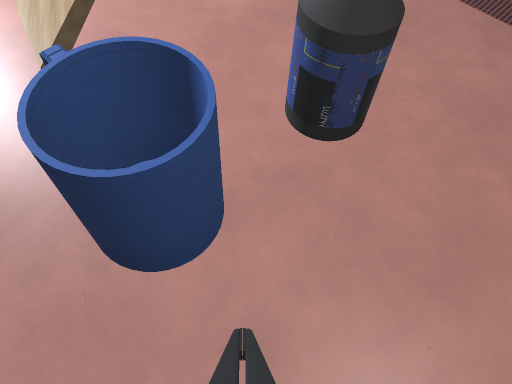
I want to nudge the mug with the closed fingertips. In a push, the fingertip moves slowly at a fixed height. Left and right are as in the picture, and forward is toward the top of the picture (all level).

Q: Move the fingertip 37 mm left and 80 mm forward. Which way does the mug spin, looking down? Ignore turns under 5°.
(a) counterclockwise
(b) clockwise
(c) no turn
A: a
